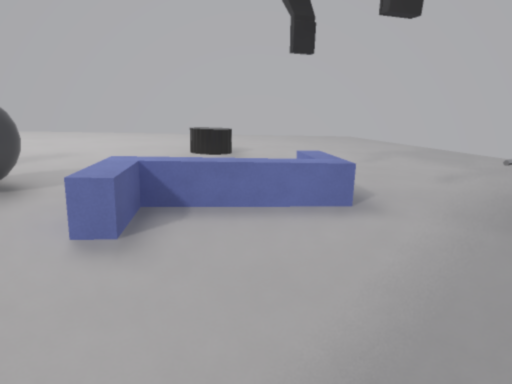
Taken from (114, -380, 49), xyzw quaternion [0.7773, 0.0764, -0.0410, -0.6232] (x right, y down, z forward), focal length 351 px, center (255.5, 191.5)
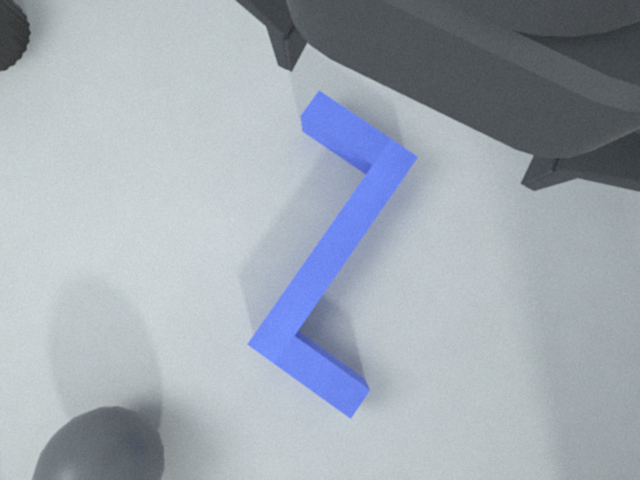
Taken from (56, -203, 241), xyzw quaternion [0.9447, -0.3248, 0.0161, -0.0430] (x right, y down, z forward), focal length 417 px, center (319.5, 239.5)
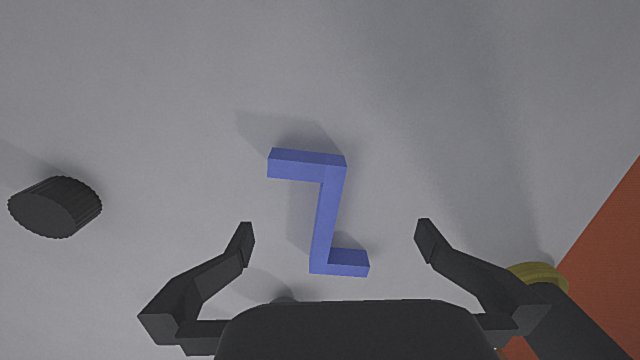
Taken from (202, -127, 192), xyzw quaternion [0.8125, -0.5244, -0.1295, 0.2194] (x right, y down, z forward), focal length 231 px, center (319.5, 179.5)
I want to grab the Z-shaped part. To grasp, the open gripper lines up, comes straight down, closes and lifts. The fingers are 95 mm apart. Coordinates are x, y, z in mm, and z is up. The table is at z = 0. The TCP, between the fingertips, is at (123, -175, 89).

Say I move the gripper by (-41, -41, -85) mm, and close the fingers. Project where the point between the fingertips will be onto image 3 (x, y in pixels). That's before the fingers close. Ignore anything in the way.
(346, 214)

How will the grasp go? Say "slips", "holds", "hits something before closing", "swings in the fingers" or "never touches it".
holds

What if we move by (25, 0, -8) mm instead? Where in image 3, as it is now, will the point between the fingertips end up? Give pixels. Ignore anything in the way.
(353, 189)

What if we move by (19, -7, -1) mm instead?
(360, 209)
